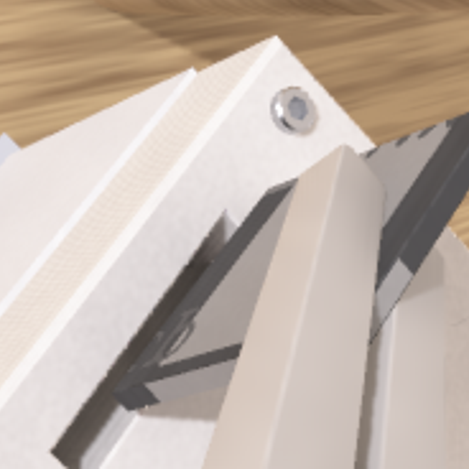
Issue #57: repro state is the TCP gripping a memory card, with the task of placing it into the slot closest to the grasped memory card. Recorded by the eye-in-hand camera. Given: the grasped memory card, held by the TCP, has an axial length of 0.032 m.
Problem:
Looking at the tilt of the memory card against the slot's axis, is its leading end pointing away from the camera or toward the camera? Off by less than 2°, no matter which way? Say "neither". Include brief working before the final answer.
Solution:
Leading end at (200, 293)
30 mm back along its center line: (422, 221)
If it were straight, that would be at (422, 221)
The difference has a component of 0.0 px toward the camera
At about 10.0 px/mm, that's 0.0 / 10.0 = 0.0 mm
Its rear end leans asin(0.0 / 30) = 0° that way
=> neither
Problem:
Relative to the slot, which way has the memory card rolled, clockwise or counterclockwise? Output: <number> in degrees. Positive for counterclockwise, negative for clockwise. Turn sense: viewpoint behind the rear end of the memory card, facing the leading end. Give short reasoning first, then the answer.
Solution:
Across its leading end, its midline runs from (193, 285) to (208, 302)
Matched to the slot, that would run from (192, 285) to (208, 302)
So it's rolled about 2° clockwise
=> -2
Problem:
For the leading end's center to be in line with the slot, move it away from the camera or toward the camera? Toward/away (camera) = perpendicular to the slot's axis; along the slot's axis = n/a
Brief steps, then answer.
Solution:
Leading end at (200, 293), slot at (161, 340)
Gap along the axis ≈ 1.6 mm
Pushed straight in, it lands at (190, 297)
Its miss has a component of 38.7 px away from the camera
Scale that way ≈ 10.08 px/mm
Offset = 38.7 / 10.08 = 3.8 mm
=> Toward
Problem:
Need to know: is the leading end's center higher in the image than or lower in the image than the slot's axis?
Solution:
Higher
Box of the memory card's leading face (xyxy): [109, 188, 281, 412]
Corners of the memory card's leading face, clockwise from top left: (267, 188), (281, 205), (126, 412), (109, 393)
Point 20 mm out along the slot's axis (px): (301, 298)
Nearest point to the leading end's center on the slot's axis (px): (171, 337)
